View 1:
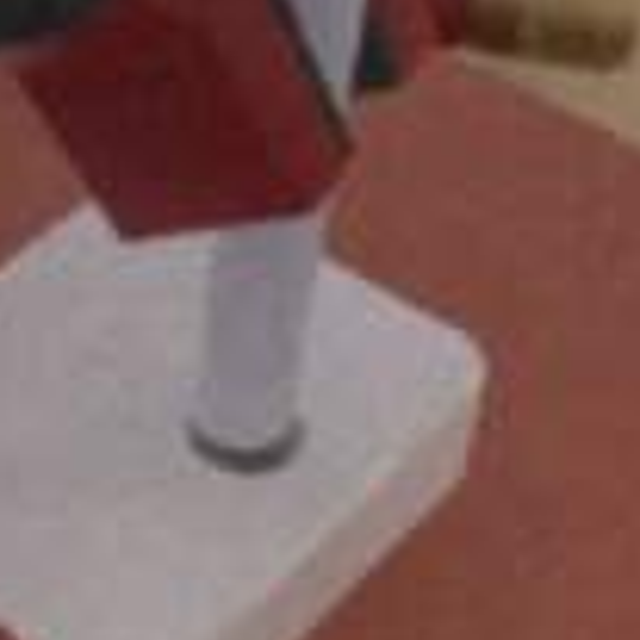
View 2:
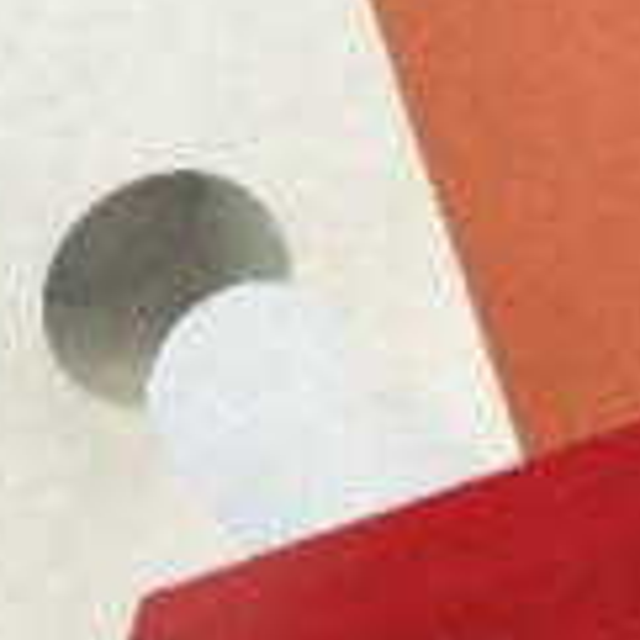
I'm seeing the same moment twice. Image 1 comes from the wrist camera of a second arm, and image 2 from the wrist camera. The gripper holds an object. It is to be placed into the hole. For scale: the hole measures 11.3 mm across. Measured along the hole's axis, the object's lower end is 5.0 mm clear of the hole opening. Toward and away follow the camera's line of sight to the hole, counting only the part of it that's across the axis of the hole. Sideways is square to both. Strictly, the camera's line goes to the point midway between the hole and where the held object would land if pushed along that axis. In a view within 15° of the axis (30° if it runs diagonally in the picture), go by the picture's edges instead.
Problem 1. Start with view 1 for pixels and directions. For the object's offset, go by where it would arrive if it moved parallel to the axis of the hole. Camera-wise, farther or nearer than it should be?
Nearer
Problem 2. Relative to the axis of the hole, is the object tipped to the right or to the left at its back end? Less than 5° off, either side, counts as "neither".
neither
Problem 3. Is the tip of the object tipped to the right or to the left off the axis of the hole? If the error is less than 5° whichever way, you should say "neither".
neither
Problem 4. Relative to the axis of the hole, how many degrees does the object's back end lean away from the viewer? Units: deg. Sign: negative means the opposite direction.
0
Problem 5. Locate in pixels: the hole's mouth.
x=245, y=431
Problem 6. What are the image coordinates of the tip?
x=241, y=413
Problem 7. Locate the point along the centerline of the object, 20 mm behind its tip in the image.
x=267, y=245
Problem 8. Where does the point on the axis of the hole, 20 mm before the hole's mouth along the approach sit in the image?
x=265, y=266
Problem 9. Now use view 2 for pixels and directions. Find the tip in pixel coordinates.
x=250, y=380
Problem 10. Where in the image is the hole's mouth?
x=169, y=291
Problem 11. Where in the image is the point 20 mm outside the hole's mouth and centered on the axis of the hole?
x=338, y=504
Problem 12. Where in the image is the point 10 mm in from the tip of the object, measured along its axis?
x=342, y=484
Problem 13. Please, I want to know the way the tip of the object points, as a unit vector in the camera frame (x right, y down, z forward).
[-0.45, -0.28, 0.85]
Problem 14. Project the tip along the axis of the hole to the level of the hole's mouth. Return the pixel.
x=212, y=333
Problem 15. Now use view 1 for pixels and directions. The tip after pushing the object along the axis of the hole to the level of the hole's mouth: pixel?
x=236, y=452
